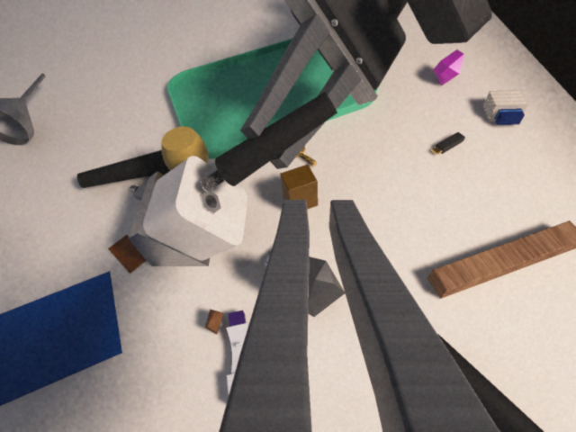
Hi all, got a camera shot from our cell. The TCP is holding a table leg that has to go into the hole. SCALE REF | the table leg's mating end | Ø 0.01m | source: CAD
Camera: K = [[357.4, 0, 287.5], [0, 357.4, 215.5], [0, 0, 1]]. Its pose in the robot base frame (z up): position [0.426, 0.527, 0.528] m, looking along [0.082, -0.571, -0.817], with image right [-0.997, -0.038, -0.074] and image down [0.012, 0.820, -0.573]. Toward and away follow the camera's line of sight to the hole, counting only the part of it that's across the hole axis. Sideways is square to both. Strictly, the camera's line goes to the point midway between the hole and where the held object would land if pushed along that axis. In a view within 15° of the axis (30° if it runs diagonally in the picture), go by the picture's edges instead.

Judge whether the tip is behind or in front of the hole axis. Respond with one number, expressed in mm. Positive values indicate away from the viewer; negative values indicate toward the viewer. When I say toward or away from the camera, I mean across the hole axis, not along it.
-5.6
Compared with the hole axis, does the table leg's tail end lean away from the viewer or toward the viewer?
away
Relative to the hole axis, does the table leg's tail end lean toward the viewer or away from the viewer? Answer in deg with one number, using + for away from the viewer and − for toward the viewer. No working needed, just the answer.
15.7
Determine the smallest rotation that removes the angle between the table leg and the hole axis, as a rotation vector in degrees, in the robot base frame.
[-8, 8, -11]
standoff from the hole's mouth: 7.8 mm
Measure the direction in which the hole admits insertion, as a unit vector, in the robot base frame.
[0.81, 0.00, -0.59]
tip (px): [204, 186]
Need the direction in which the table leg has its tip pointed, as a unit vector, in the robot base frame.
[0.85, 0.24, -0.46]
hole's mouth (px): [211, 201]
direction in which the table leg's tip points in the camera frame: [-0.83, 0.47, 0.31]
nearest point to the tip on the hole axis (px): [218, 197]
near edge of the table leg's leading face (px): [201, 187]
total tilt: 15.8°
